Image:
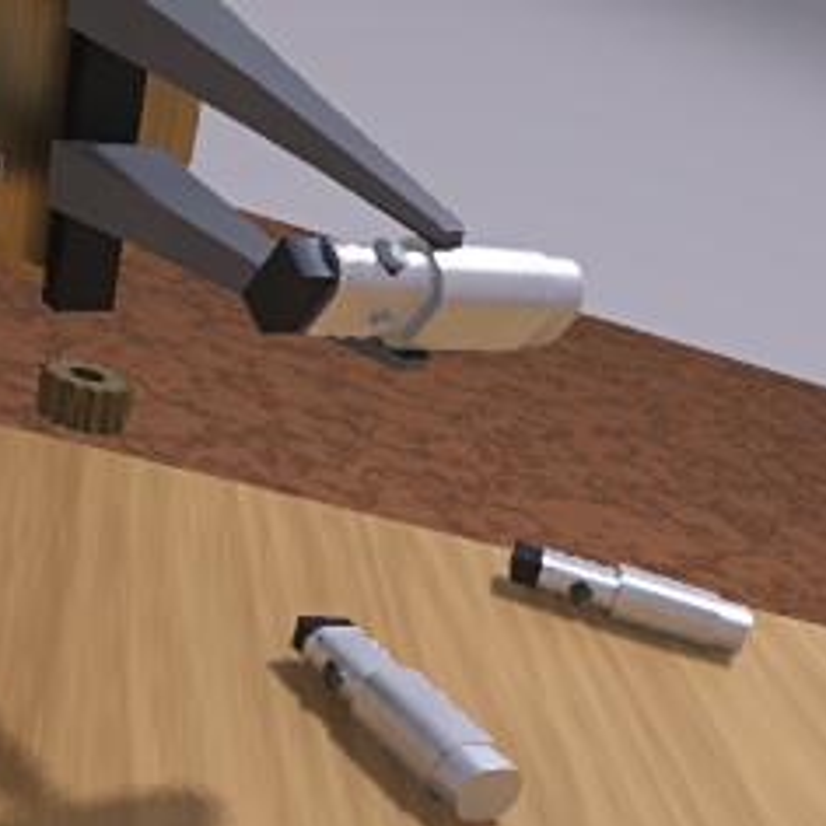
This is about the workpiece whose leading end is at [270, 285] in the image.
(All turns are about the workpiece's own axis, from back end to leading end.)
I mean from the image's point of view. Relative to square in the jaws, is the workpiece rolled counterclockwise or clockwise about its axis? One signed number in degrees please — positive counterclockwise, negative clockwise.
-27.7

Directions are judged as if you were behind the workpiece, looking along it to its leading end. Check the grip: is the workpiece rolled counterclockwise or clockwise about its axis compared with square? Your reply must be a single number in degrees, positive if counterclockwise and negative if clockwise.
27.7

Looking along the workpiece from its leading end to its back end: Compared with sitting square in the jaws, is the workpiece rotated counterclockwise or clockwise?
clockwise
